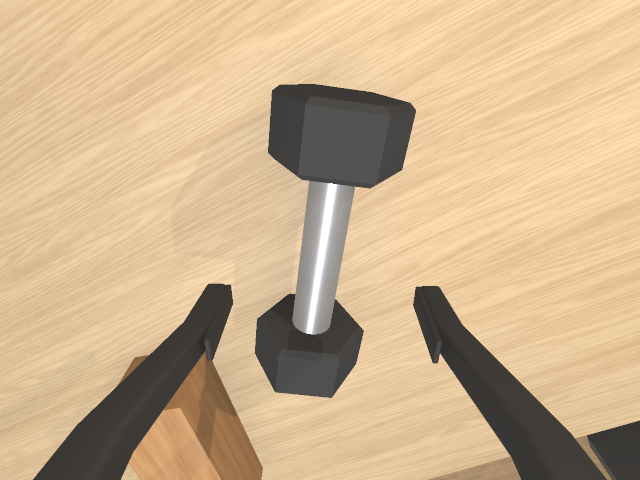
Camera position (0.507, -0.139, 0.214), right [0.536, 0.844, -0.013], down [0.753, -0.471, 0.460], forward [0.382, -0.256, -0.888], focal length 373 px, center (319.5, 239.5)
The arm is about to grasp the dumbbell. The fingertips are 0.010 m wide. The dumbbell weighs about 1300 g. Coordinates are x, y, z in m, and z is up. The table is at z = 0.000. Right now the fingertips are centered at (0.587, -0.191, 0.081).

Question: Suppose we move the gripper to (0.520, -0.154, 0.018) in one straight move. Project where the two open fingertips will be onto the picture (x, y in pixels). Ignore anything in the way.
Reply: (233, 88) and (394, 89)

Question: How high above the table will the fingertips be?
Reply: 0.018 m

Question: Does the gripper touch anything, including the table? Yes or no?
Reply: Yes

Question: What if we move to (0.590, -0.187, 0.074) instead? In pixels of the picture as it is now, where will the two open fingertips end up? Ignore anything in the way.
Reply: (245, 283) and (420, 285)

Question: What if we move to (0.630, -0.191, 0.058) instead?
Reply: (292, 323) and (440, 325)
